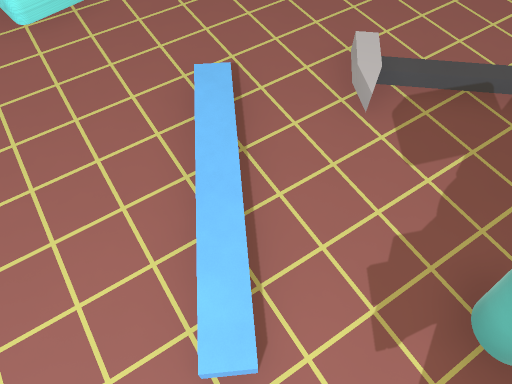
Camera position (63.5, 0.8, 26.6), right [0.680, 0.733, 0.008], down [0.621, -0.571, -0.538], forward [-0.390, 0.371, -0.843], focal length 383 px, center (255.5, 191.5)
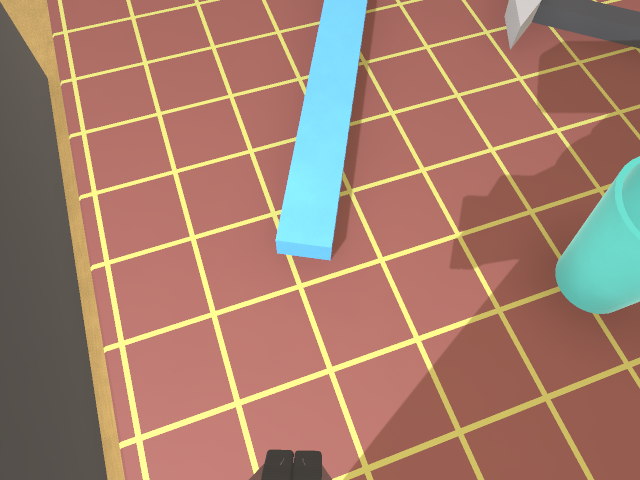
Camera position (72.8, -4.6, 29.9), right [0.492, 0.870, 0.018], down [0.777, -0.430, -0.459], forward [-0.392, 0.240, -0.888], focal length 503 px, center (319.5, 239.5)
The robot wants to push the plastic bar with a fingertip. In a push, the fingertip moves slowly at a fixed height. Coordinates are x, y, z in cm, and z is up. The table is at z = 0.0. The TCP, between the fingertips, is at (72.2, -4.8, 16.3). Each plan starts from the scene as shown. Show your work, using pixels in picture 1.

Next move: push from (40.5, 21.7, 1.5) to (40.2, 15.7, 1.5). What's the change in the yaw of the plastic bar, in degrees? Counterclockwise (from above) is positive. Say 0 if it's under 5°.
Center of mass: (219, 186)
Path: (251, 63) to (201, 90)
Looking along the push, its line passes 9.3 cm right of the center of mass.
Pushing on the right turns it counterclockwise.
Answer: 13

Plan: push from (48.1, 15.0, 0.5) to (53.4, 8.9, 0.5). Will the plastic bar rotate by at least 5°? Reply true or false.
Center of mass: (219, 186)
Path: (253, 149) to (241, 233)
Looking along the push, its line passes 2.3 cm left of the center of mass.
The fingertip meets that side 78° from head-on, so it slides along it, and the force ends up near the center of mass.
Answer: false
